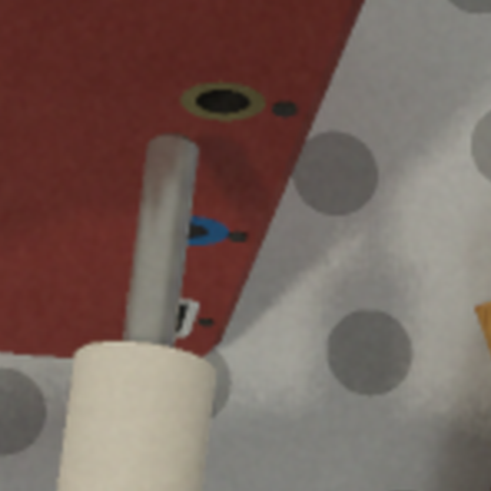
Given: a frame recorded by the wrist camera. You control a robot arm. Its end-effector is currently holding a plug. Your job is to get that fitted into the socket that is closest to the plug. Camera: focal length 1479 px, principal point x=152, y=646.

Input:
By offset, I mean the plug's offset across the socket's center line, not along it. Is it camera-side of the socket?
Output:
Yes.
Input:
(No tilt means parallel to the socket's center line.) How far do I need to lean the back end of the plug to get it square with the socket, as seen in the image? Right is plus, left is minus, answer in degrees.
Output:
4°
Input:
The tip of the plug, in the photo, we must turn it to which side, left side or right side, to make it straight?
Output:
left
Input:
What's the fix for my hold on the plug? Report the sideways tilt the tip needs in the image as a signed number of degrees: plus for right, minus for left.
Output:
-4°
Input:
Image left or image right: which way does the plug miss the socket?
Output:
Image left
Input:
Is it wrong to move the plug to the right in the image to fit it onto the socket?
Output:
No
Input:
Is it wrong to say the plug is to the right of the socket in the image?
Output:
Yes
